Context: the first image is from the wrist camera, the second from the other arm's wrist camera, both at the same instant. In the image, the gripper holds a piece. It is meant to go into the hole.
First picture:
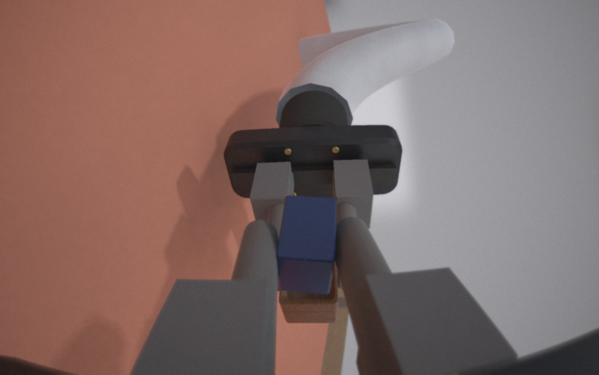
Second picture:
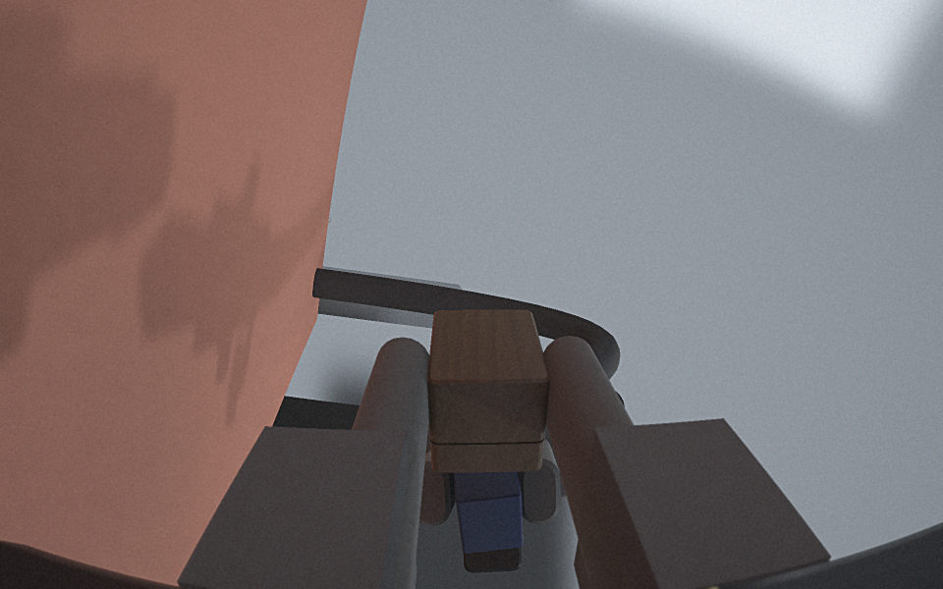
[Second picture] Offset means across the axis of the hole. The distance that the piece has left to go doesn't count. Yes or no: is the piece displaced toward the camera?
No
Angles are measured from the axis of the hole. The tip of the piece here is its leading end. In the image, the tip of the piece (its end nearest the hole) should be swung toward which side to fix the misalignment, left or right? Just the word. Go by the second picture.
right
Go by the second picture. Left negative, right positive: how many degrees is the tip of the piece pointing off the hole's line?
-5°
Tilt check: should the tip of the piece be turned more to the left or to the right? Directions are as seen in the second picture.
right
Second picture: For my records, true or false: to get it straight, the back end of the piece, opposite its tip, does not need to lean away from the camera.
False
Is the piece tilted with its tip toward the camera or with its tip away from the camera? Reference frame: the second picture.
It's tilted 2° with its tip away from the camera.
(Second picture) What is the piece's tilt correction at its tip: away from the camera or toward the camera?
The tip needs 2° toward the camera.
